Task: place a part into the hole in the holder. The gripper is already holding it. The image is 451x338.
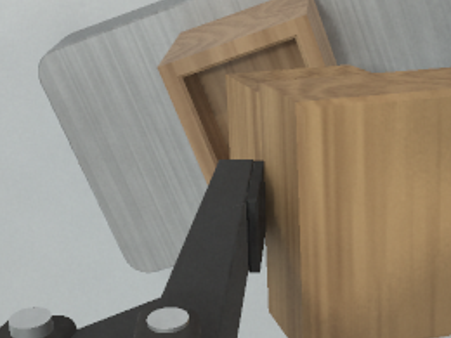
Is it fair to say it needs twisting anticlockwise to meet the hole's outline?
Yes

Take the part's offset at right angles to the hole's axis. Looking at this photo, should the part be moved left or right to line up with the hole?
It should be moved left.

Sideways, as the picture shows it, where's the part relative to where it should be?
Too far right

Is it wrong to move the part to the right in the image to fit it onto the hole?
Yes

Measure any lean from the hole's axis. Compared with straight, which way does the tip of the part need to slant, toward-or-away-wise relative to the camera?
Toward the camera

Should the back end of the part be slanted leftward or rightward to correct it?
It should be slanted leftward.

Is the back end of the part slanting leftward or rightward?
It slants rightward.

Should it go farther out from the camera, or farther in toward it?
Farther out from the camera, 2.0 mm.
